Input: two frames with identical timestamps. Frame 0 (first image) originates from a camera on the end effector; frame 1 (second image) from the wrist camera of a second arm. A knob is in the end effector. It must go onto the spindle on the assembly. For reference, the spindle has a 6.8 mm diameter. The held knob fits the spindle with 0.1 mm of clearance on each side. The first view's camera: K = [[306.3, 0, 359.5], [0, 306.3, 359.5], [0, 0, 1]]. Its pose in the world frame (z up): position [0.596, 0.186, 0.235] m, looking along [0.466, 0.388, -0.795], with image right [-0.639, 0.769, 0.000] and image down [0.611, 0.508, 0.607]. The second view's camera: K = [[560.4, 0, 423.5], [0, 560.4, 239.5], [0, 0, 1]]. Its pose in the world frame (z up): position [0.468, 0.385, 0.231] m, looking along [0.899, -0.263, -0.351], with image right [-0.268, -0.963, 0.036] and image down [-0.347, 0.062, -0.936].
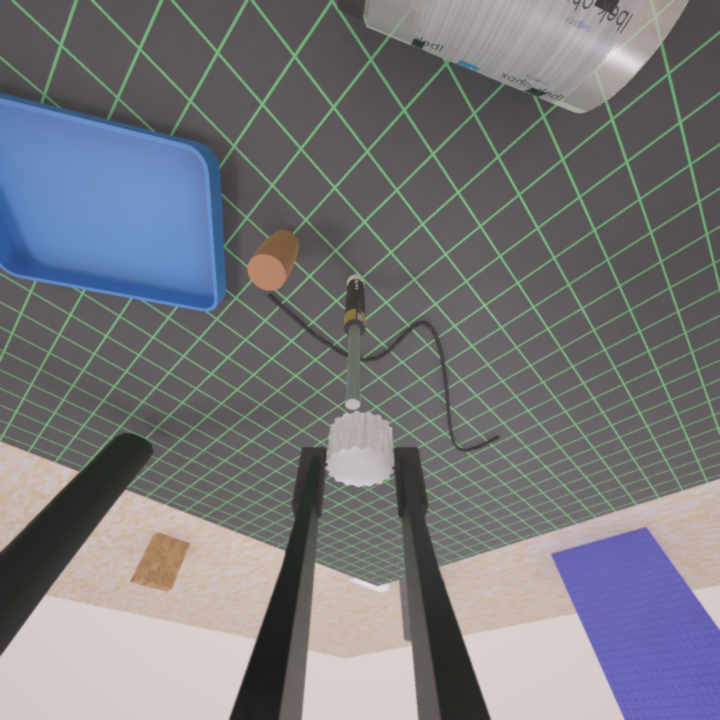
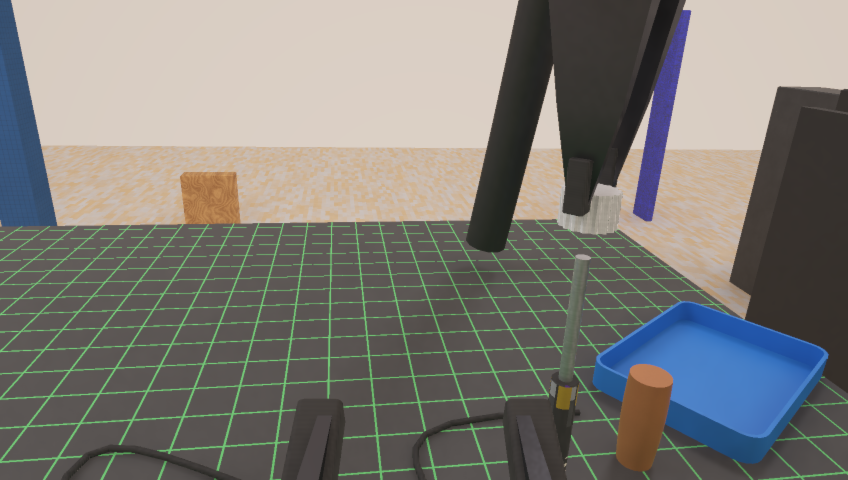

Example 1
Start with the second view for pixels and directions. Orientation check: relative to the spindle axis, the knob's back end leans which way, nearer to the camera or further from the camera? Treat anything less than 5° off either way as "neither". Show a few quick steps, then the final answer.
If it were straight, the knob would be seen about 72° from end-on
It's seen about 74° from end-on
Its back end leans 74 - 72 = 2° further from the camera, so its leading end points nearer to the camera
Answer: neither

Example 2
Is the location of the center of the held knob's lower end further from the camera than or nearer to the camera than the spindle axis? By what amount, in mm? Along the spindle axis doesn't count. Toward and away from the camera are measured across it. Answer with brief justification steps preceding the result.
The second view: leading end at x=586, y=225, spindle at x=583, y=257
The first view: leading end at x=360, y=432, spindle at x=352, y=404
Let g be the gap along the axis, d the offset away from the second view's camera, and s the offset to the right in the second view
s ≈ -0.4 mm
In the second view it looks 14.1 mm out along the axis: 0.93 g + 0.36 d = 14.1
In the first view it looks 3.7 mm across the axis (right is positive): -0.95 d - 0.32 s = 3.7
Solving: g = 16.6 mm, d = -3.8 mm
Answer: Nearer, 3.8 mm
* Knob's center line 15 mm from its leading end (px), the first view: x=359, y=464
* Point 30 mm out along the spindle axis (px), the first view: x=351, y=461
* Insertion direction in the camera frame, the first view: [0.00, -0.61, 0.79]
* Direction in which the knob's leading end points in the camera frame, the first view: [0.03, -0.62, 0.79]
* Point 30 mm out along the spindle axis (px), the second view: x=592, y=193
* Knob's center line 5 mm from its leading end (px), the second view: x=588, y=214
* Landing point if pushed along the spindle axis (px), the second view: x=581, y=260
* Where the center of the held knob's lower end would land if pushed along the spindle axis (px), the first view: x=360, y=403
